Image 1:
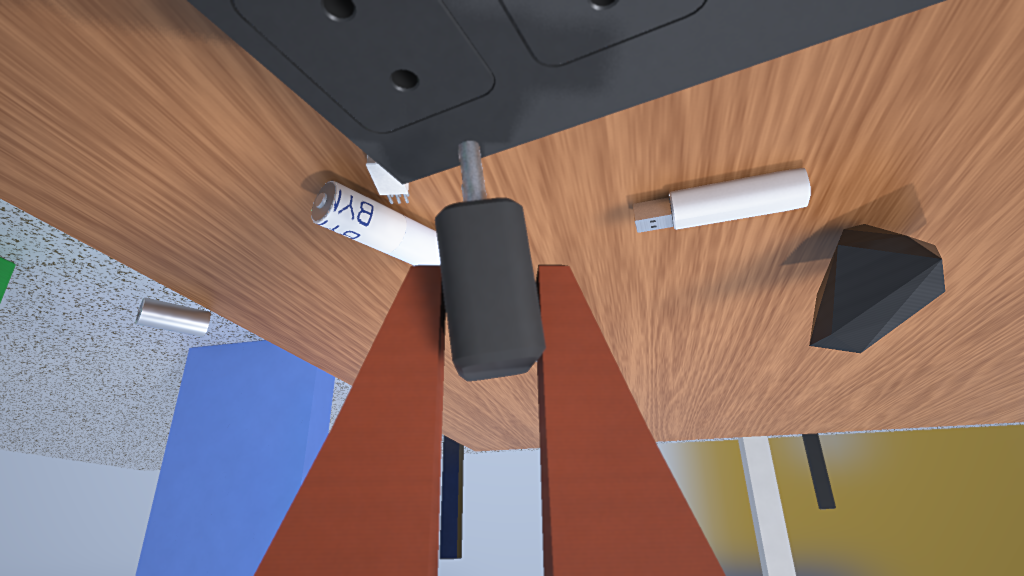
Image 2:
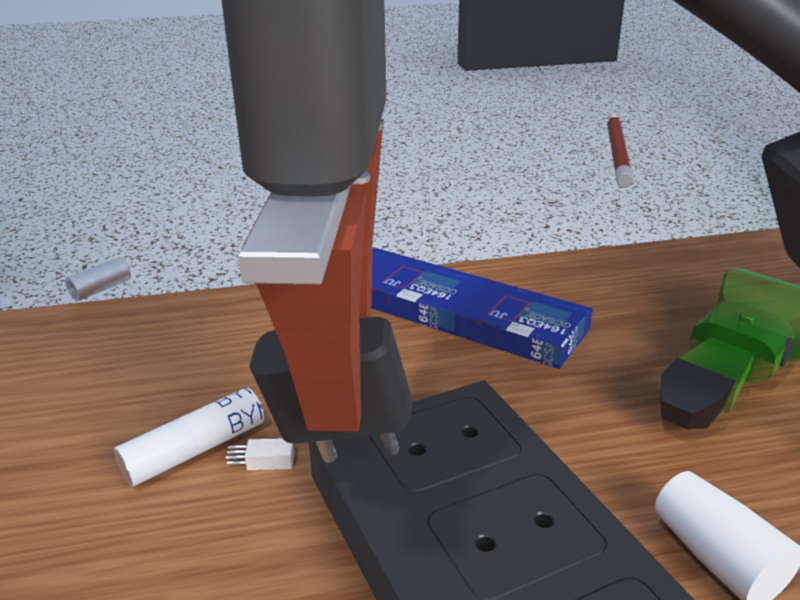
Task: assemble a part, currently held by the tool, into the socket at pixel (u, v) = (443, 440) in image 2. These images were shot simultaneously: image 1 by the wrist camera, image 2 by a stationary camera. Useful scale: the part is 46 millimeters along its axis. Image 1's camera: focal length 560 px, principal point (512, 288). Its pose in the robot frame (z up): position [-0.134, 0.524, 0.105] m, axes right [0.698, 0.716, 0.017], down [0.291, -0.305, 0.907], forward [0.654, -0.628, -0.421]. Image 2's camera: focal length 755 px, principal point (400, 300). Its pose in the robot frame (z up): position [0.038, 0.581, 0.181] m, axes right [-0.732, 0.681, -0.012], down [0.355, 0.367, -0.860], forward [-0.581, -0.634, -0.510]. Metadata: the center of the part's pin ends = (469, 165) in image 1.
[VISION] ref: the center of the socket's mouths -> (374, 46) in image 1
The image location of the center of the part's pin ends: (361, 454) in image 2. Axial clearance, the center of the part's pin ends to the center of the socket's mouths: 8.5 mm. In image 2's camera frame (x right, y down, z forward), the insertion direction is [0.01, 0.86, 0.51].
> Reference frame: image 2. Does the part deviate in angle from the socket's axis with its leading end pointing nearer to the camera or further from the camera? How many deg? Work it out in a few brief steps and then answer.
Leading end at (361, 454)
10 mm back along its center line: (352, 432)
If it were straight, that would be at (359, 428)
The difference has a component of 2.9 px nearer to the camera
At about 2.28 px/mm, that's 2.9 / 2.28 = 1.3 mm
Its back end leans asin(1.3 / 10) = 7° that way, so its leading end points further from the camera
=> Further, 7°
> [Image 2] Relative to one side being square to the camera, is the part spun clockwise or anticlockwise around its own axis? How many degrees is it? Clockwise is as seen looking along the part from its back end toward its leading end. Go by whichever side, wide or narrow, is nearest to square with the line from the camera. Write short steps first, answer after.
Across its leading end, its midline runs from (323, 458) to (399, 450)
Square to the camera, that would run from (324, 469) to (397, 440)
So it's rolled about 20° clockwise
=> Clockwise, 20°
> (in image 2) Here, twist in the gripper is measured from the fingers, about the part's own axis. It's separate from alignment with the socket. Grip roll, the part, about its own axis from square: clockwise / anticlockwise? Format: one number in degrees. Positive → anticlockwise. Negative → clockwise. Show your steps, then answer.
Across its leading end, its midline runs from (323, 458) to (399, 450)
Square in the fingers, that would run from (323, 458) to (399, 449)
So it's rolled about 1° clockwise
=> -1
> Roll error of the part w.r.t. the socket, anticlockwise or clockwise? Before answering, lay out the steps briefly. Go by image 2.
Across its leading end, its midline runs from (323, 458) to (399, 450)
Matched to the socket, that would run from (326, 472) to (395, 436)
So it's rolled about 29° clockwise
=> Clockwise
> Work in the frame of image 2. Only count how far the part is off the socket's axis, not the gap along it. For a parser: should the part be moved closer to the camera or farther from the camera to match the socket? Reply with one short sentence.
It should be moved farther from the camera.
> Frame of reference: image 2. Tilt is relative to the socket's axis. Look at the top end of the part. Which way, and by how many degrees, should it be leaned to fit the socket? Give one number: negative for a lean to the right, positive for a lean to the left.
-11°
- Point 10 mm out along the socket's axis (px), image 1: (369, 87)
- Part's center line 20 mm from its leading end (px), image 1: (481, 250)
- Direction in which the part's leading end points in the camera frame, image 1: [-0.15, -0.96, 0.23]
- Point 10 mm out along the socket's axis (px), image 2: (444, 415)
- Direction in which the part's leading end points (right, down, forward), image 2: [0.21, 0.77, 0.60]
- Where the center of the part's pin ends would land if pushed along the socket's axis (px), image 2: (362, 475)
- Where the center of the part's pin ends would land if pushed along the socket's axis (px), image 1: (469, 134)
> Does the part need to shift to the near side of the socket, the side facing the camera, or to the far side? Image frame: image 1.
near
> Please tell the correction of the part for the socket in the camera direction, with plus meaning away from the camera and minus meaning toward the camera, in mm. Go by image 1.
-21.7 mm
